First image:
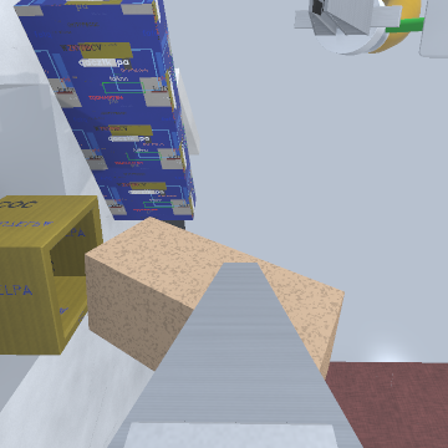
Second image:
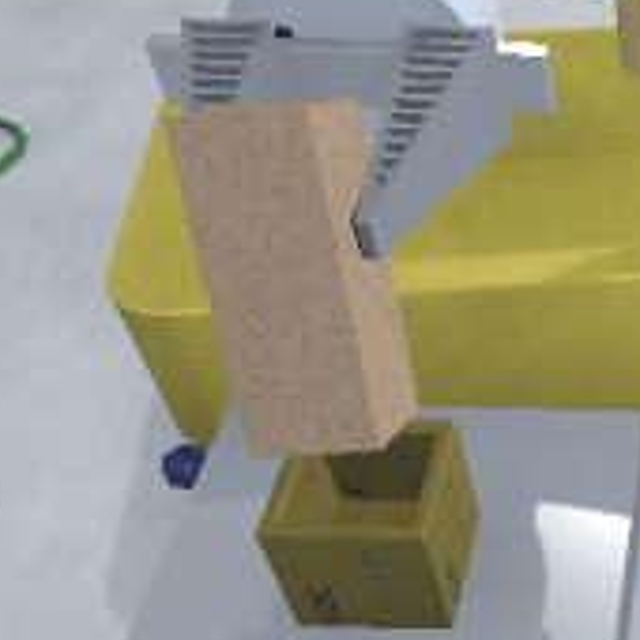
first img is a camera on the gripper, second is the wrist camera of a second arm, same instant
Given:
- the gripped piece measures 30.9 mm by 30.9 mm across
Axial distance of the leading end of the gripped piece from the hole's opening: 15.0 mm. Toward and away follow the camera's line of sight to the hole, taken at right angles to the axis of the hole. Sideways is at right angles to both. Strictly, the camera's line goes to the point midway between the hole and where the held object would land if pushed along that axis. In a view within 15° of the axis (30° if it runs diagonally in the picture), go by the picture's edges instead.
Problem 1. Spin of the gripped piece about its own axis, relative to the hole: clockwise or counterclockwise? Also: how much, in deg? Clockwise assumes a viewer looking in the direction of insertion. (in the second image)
Counterclockwise, 1°
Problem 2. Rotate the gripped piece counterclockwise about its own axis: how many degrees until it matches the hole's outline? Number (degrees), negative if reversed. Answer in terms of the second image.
-1
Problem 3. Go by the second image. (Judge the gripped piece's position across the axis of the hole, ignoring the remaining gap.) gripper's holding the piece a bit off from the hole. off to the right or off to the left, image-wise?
to the left
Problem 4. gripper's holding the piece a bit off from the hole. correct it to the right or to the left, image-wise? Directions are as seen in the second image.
to the right
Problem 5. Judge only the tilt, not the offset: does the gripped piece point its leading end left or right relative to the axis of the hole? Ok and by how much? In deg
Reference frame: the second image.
Left, 7°
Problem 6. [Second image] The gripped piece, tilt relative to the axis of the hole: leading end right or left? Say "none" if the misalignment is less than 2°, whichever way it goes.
Left
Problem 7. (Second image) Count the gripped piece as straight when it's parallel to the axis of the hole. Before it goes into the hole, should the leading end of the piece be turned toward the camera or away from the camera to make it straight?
away
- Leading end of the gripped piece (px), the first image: [121, 269]
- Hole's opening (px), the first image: [81, 266]
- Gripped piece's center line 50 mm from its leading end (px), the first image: [237, 327]
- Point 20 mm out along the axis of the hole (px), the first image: [134, 266]
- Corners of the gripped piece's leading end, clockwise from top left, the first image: [84, 254], [150, 216], [149, 280], [88, 329]
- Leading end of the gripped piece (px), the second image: [338, 433]
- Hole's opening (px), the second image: [359, 474]
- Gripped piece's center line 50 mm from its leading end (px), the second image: [291, 229]
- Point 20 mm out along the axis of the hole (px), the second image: [339, 419]
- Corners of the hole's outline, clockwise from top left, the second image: [312, 428], [435, 430], [409, 523], [277, 520]
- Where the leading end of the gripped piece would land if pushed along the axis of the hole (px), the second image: [353, 474]
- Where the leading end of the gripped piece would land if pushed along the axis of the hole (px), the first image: [82, 269]
